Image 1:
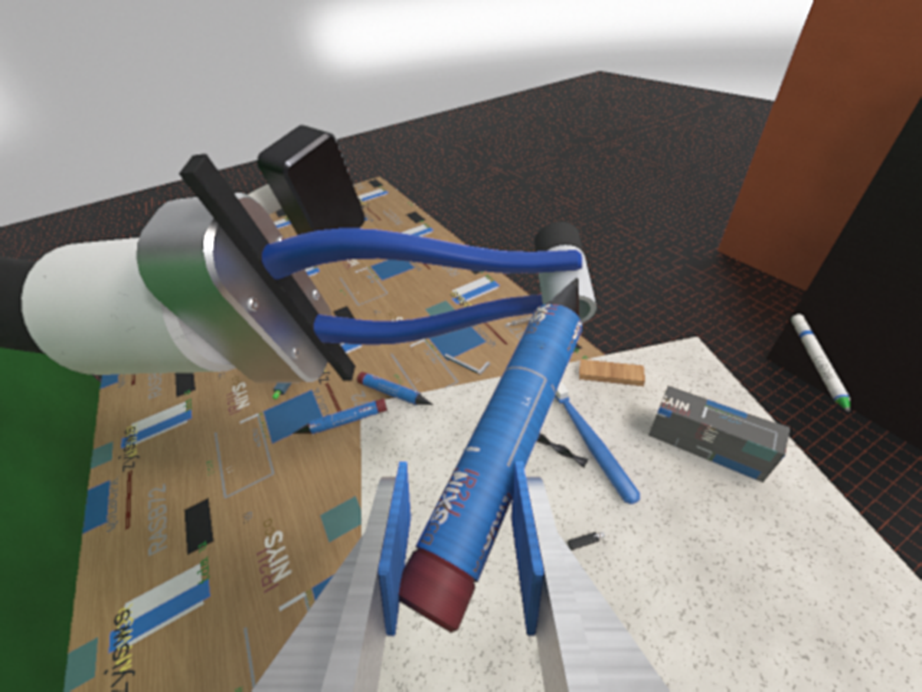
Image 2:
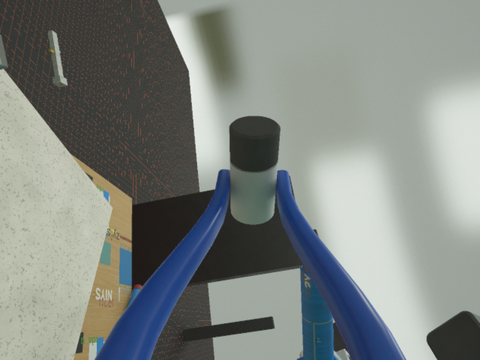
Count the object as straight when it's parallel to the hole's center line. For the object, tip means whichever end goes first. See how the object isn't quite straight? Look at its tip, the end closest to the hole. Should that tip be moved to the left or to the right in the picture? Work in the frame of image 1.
Left
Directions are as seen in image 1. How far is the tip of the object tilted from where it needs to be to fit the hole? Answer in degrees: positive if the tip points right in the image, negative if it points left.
+24.6°
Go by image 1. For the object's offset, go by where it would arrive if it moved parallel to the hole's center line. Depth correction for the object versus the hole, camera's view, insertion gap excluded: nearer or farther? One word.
farther
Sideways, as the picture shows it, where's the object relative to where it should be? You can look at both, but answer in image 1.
Too far right
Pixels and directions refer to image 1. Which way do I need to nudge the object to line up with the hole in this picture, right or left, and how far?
Left, 4.2 mm
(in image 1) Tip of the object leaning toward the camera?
No
